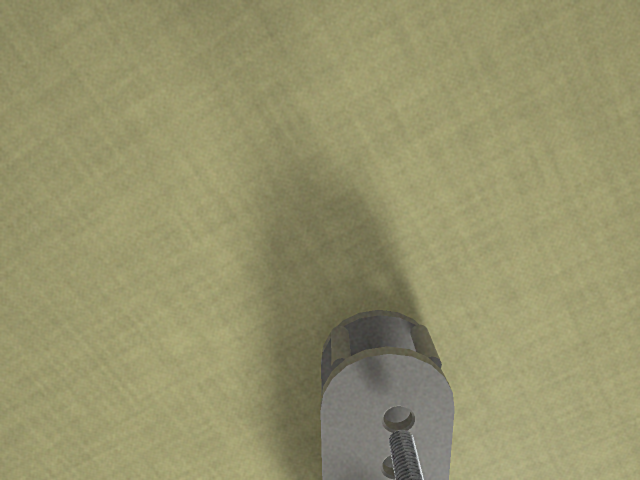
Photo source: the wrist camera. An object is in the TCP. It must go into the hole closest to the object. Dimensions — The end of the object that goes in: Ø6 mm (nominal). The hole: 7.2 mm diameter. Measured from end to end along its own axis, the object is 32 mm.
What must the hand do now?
It's lined up and straight, so slide it straight in.
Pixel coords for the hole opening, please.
(398, 419)
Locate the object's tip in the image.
(401, 439)
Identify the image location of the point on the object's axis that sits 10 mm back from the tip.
(407, 472)
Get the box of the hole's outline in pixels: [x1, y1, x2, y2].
[383, 407, 412, 431]
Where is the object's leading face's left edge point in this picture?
(388, 441)
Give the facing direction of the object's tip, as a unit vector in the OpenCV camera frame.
[0.01, -0.32, 0.95]
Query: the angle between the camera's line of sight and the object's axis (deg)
42
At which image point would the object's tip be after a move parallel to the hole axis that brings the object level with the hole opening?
(397, 420)
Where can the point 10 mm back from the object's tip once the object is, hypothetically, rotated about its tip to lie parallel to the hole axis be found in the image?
(408, 472)
